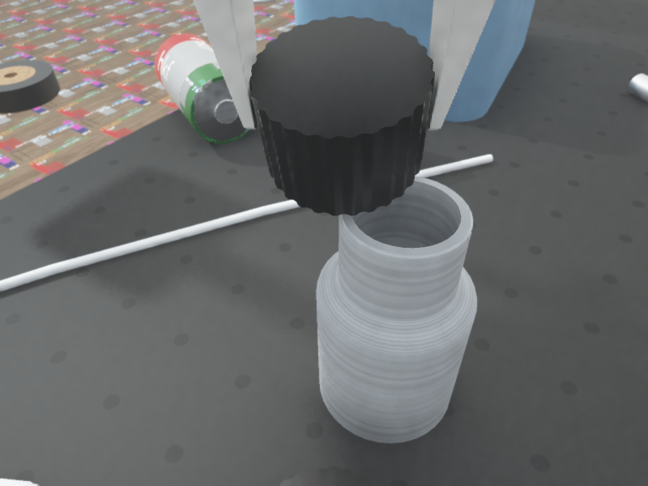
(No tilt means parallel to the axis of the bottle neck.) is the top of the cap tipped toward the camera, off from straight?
yes
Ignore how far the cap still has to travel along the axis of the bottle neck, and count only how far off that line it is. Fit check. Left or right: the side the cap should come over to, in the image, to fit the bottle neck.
Right
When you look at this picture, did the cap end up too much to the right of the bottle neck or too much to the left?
left
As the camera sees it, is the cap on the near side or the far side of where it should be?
the far side
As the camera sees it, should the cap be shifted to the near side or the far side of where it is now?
the near side
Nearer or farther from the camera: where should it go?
nearer
